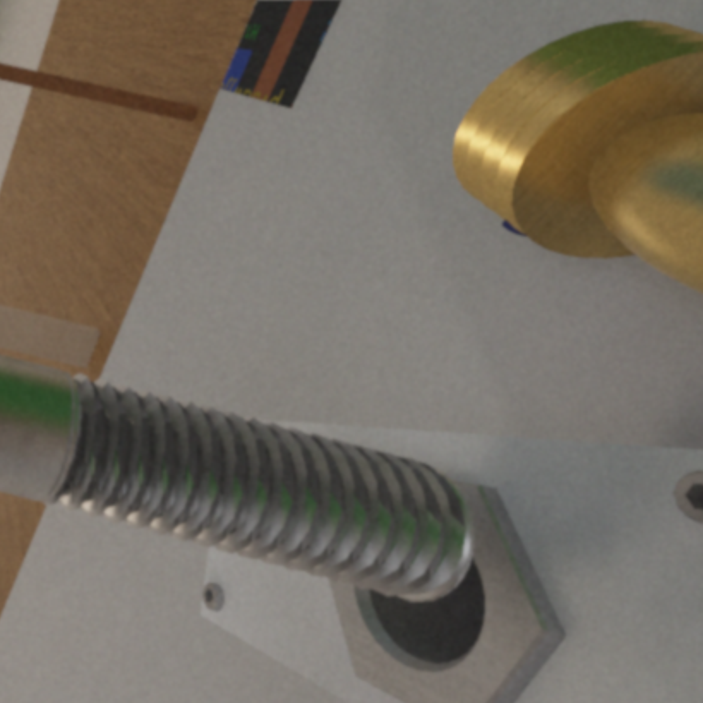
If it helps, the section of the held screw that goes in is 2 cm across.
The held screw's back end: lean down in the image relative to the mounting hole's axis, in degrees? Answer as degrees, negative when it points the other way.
-0.8
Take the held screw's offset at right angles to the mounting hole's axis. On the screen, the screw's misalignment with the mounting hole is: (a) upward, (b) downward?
(a) upward
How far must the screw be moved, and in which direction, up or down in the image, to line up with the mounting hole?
8.2 mm down
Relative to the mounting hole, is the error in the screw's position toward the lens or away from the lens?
Toward the lens
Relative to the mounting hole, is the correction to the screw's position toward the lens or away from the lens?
Away from the lens
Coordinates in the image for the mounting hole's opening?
(411, 586)
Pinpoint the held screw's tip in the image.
(414, 529)
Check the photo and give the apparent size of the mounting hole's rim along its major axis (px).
147 px
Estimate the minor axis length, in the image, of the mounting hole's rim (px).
110 px
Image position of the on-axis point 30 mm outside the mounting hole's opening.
(220, 538)
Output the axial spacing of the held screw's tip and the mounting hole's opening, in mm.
9.3 mm
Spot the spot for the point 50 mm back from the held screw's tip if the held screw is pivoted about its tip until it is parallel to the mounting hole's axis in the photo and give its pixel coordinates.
(71, 444)
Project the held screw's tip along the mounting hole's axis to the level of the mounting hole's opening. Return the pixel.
(480, 545)
